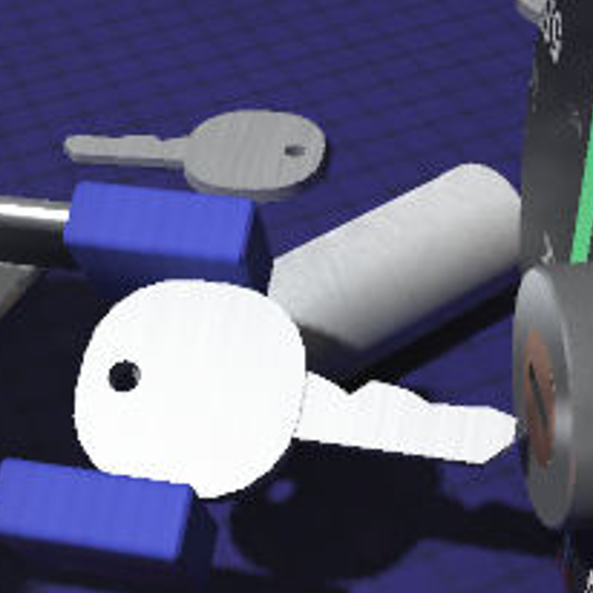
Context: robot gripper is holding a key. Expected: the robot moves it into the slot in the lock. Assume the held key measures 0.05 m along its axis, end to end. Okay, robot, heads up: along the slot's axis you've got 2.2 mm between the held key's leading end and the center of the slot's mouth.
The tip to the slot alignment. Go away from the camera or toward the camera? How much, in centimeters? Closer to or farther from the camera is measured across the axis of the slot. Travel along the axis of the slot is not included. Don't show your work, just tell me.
0.31 cm toward

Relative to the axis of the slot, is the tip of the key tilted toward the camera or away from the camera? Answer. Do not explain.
toward

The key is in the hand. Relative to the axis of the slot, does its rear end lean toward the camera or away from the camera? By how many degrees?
11 degrees away

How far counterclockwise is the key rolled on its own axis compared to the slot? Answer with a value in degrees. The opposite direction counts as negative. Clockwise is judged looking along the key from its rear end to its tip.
-25

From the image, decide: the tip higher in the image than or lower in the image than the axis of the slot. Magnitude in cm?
0.36 cm lower

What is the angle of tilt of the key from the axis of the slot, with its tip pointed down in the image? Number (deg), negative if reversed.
11

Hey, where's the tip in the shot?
[514, 432]

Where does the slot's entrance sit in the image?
[538, 398]

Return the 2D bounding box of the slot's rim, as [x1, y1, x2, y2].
[528, 359, 549, 438]

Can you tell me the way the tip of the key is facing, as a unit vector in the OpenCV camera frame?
[0.97, 0.13, -0.18]

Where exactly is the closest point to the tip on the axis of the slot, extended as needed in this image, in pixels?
[518, 399]

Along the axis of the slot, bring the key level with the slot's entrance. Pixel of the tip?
[534, 431]

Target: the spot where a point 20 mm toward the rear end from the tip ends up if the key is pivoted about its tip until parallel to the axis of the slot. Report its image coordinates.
[333, 444]
